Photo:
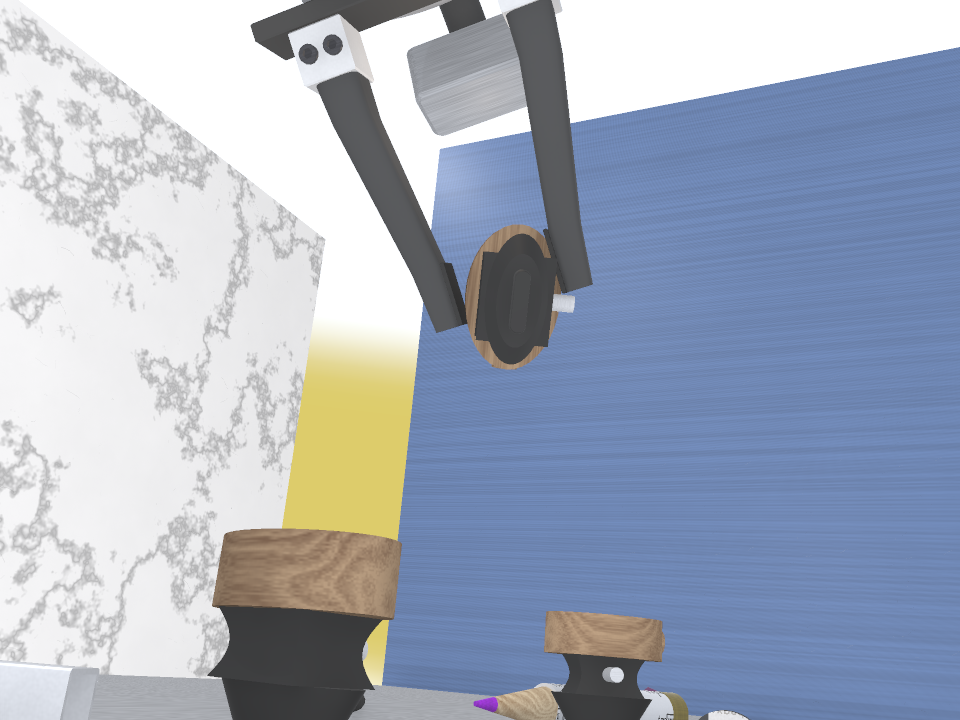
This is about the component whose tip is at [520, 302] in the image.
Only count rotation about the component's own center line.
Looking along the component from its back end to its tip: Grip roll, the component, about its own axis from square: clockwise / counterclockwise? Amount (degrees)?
counterclockwise, 23.9°
